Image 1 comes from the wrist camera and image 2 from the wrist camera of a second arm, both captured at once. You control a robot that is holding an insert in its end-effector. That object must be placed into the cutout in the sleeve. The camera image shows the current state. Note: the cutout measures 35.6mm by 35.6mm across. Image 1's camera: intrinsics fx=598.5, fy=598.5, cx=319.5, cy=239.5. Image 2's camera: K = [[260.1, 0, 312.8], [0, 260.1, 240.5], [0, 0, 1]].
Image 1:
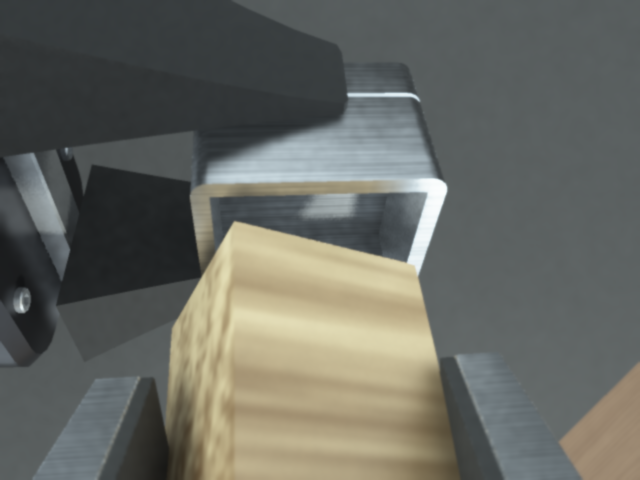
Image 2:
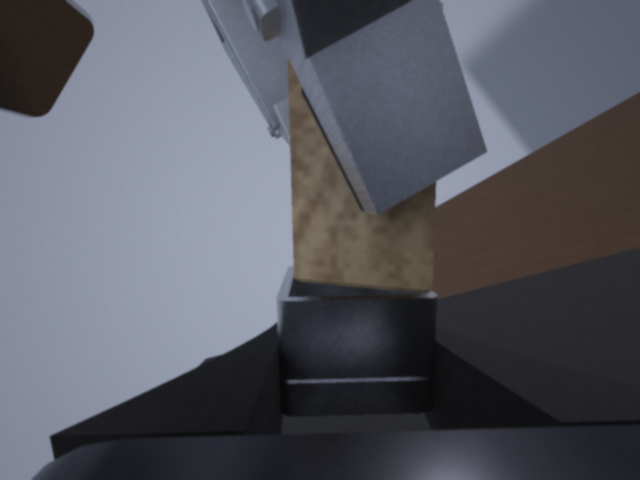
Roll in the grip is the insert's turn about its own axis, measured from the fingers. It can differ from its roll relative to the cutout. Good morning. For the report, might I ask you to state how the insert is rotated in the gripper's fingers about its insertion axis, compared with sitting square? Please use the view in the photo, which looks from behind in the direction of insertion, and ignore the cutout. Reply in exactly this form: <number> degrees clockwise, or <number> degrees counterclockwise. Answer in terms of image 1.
29 degrees clockwise
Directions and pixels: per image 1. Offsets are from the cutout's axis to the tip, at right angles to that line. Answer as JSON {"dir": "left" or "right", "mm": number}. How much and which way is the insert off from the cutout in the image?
{"dir": "left", "mm": 5}
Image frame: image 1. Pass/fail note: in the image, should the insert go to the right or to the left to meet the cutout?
To the right
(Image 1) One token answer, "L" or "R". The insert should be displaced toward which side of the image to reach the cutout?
R
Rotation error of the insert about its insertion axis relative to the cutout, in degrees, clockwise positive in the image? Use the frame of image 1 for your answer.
+23
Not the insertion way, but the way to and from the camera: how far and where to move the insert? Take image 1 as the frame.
6 mm closer to the camera
